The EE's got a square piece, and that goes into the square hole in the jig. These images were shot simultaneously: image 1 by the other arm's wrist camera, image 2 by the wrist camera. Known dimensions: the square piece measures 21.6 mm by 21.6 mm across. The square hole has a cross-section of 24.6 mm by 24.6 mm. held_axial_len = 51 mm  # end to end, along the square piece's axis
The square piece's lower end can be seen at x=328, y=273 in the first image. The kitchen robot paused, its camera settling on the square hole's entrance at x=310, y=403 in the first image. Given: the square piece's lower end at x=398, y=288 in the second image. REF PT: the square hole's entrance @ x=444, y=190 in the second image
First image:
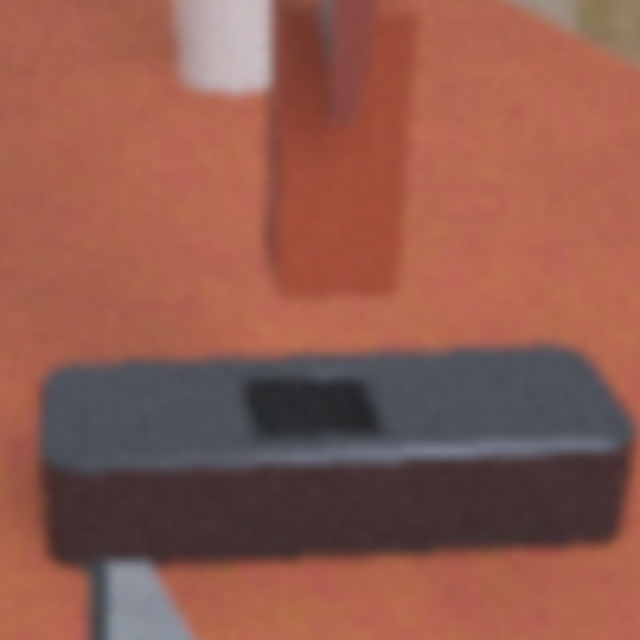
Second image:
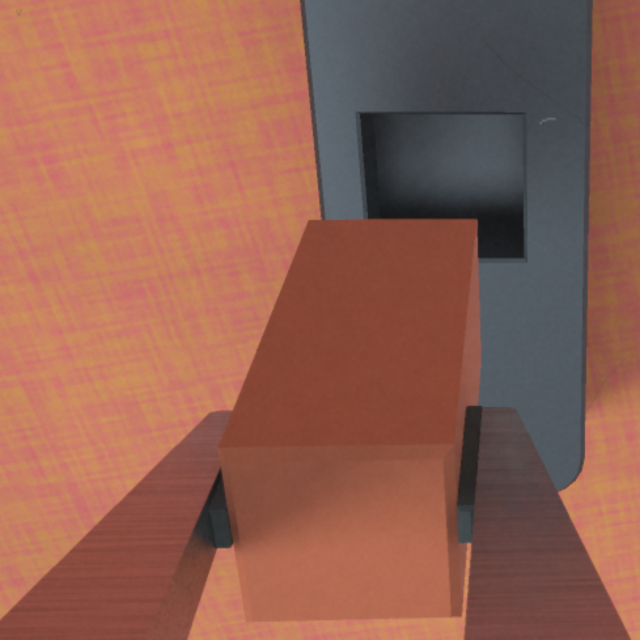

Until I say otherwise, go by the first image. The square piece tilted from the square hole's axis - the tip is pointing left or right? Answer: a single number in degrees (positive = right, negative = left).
0
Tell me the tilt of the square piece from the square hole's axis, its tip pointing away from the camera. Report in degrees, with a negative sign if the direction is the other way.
0
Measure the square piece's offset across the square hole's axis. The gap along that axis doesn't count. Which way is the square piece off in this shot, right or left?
It's off to the right.
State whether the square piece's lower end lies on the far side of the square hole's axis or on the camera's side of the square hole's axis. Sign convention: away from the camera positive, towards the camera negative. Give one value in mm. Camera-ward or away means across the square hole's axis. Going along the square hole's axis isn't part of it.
-3.9
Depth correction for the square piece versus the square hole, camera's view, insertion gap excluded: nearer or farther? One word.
farther
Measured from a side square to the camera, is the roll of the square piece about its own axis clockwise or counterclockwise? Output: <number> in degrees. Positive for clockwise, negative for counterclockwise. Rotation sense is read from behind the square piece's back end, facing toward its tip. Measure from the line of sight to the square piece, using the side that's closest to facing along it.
-10
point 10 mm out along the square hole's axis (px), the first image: x=312, y=357
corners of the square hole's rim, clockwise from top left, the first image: x=241, y=376, x=362, y=372, x=385, y=432, x=255, y=437
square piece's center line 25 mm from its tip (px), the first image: x=334, y=142
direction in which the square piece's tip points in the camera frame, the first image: [0.00, 0.88, 0.47]
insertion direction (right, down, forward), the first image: [0.01, 0.88, 0.47]
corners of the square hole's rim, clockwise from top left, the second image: x=359, y=115, x=522, y=115, x=524, y=259, x=370, y=260
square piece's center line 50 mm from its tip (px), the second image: x=345, y=537
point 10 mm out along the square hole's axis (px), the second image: x=440, y=216
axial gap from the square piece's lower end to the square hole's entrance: 29.3 mm
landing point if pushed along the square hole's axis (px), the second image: x=418, y=199
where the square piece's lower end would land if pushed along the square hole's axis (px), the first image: x=322, y=413
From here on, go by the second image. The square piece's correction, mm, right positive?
3.7 mm
